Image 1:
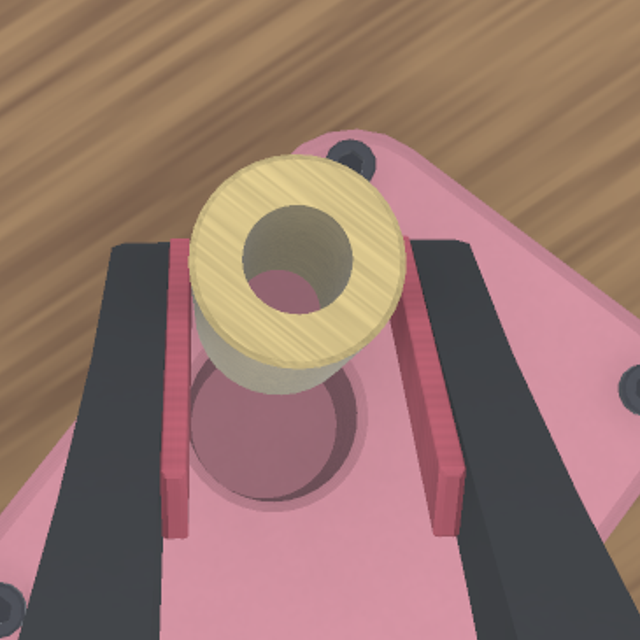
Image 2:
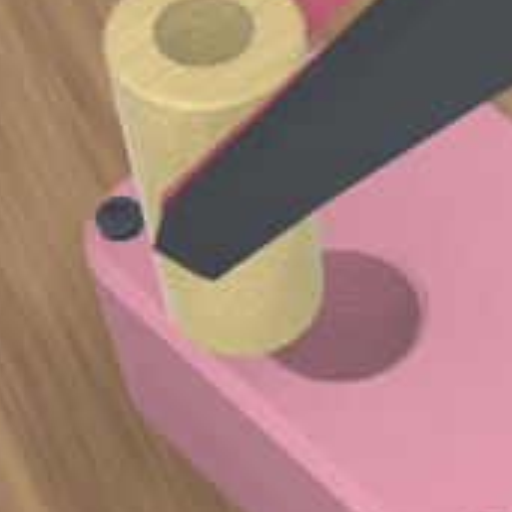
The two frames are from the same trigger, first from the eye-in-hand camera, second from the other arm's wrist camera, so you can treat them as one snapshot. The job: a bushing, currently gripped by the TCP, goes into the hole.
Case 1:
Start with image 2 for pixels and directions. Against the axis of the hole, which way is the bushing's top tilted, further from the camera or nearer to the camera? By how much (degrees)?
0°
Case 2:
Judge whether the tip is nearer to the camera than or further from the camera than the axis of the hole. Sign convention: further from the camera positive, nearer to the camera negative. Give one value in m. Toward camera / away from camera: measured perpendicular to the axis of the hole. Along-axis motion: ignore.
0.0029
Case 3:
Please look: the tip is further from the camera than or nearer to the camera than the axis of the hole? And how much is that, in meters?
Further, 0.0029 m
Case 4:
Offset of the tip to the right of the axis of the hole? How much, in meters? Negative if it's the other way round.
-0.0090
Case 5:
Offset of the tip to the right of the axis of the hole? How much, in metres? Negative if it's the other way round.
-0.0090
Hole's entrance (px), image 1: [272, 414]
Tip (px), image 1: [278, 311]
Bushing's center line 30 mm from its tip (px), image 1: [296, 261]
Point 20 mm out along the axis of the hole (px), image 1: [282, 403]
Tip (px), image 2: [243, 291]
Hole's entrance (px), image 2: [339, 307]
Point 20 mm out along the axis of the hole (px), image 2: [331, 156]
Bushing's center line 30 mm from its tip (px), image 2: [205, 41]
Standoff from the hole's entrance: 0.0002 m
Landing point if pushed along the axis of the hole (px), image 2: [243, 292]
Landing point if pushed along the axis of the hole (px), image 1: [277, 311]
